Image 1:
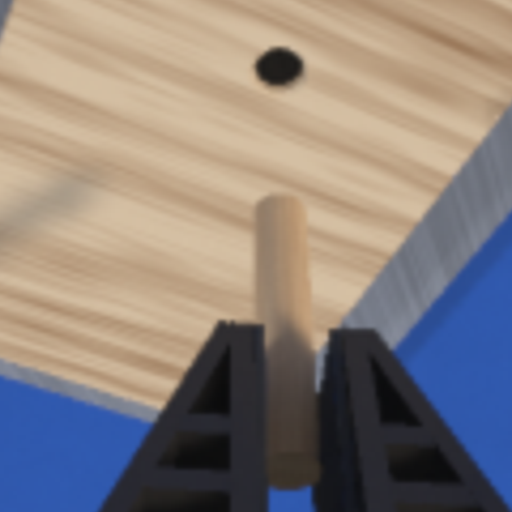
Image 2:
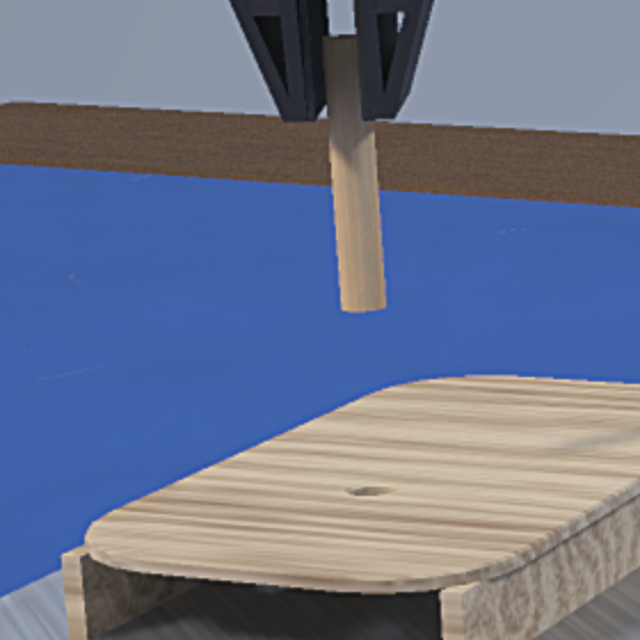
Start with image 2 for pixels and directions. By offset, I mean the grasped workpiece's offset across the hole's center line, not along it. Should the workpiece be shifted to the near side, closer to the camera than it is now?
Yes
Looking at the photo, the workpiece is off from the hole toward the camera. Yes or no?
No
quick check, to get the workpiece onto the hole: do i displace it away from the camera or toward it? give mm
toward the camera, 2.4 mm
